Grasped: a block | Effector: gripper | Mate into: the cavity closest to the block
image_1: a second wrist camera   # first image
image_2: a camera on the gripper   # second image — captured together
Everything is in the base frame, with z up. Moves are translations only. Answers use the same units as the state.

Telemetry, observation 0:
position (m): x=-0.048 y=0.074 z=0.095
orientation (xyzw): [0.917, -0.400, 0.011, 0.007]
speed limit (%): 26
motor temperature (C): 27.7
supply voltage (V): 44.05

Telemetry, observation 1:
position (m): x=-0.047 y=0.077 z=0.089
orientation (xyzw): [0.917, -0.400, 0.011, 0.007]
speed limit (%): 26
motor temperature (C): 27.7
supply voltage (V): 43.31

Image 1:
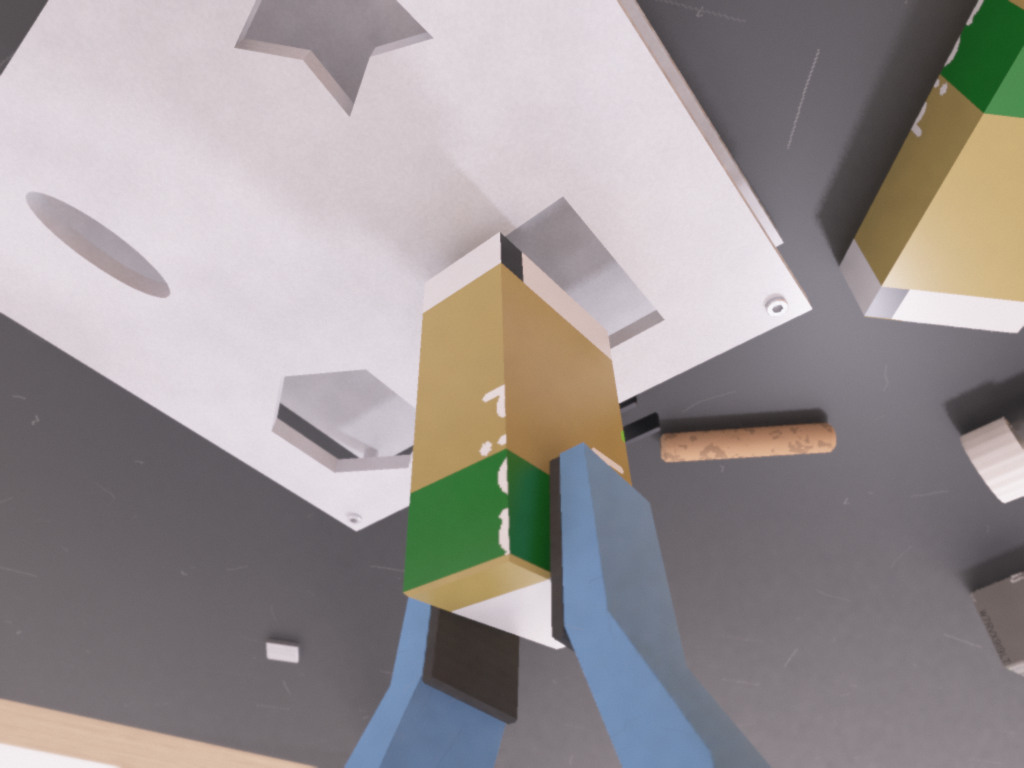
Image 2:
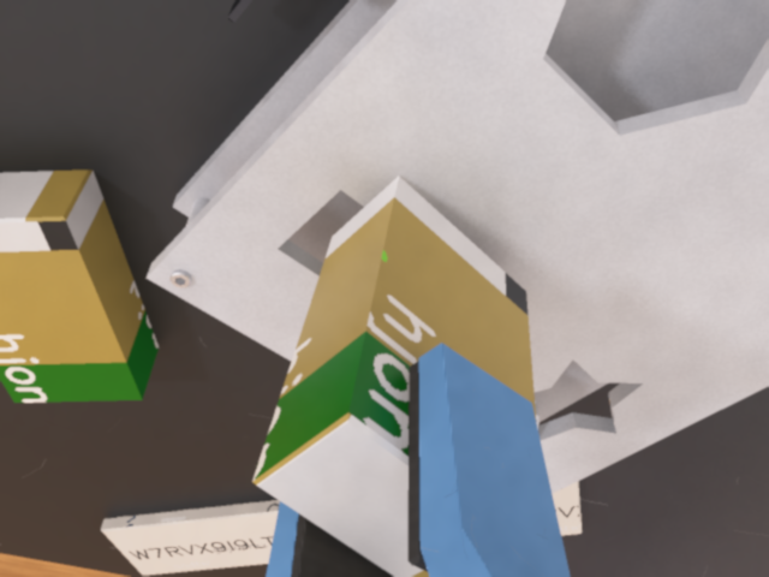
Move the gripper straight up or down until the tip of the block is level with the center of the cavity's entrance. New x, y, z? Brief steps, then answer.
Now at x=-0.047 y=0.077 z=0.089
Move by x=0.000 y=0.000 z=-0.003
x: -0.047 + 0.000 = -0.047
y: 0.077 + 0.000 = 0.077
z: 0.089 - 0.003 = 0.086
=> x=-0.047 y=0.077 z=0.086
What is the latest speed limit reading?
26%
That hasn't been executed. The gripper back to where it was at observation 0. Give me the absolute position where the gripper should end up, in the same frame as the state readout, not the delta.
x=-0.048 y=0.074 z=0.095
